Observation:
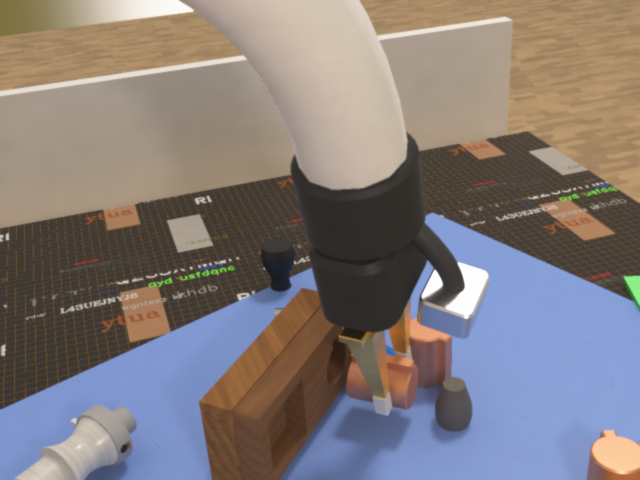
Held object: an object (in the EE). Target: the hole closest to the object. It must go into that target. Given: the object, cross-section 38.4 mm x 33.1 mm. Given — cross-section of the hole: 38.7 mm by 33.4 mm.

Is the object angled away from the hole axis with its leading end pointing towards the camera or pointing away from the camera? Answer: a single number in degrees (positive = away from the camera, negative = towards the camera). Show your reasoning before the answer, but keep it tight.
If it were straight, the object would be seen about 70° from end-on
It's seen about 74° from end-on
Its rear end leans 74 - 70 = 4° away from the camera, so its leading end points towards the camera
=> -4

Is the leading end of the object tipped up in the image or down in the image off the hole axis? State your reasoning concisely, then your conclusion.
Leading end at (352, 375)
30 mm back along its center line: (391, 383)
If it were straight, that would be at (390, 384)
The difference has a component of 1.8 px up in the image
At about 1.38 px/mm, that's 1.8 / 1.38 = 1.3 mm
Its rear end leans asin(1.3 / 30) = 2° that way, so its leading end points down in the image
=> Down

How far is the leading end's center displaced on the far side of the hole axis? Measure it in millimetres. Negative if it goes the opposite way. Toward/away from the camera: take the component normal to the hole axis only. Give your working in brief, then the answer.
Leading end at (352, 375), hole at (336, 363)
Gap along the axis ≈ 12.6 mm
Pushed straight in, it lands at (337, 371)
Its miss has a component of 2.7 px away from the camera
Scale that way ≈ 0.48 px/mm
Offset = 2.7 / 0.48 = 5.6 mm
=> +5.6

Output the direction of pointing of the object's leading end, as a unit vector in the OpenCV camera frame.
[-0.93, -0.13, 0.34]
